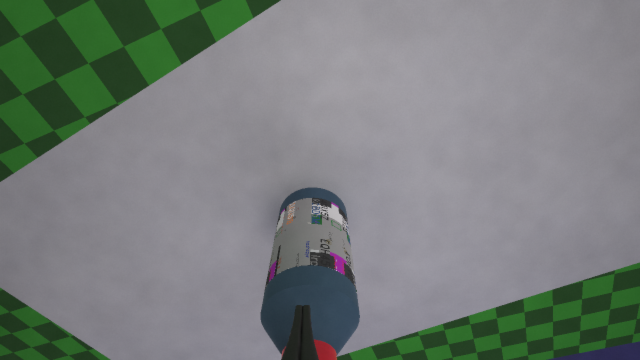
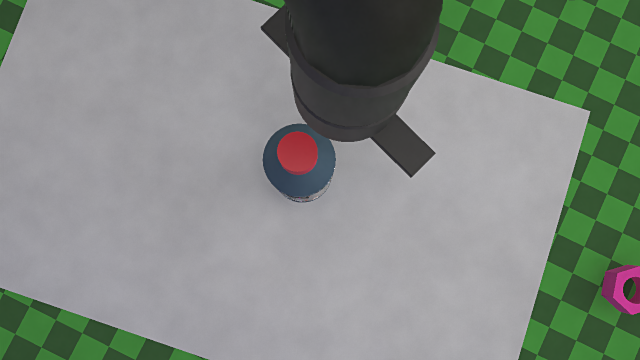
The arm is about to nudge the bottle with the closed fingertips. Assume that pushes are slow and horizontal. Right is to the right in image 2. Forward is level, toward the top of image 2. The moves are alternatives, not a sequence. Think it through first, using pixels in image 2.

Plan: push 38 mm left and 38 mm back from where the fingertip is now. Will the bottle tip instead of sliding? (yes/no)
Center of mass: (300, 165)
Path: (342, 110) to (289, 163)
The push is 127 mm up, and the edge of the base is 28 mm past the center of mass.
Tipping takes table friction over about 0.2, and most tables have more.
Answer: yes

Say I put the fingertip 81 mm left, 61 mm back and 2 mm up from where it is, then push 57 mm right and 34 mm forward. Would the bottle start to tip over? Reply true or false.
Center of mass: (300, 165)
Path: (227, 195) to (309, 146)
The push is 129 mm up, and the edge of the base is 28 mm past the center of mass.
Tipping takes table friction over about 0.2, and most tables have more.
Answer: true
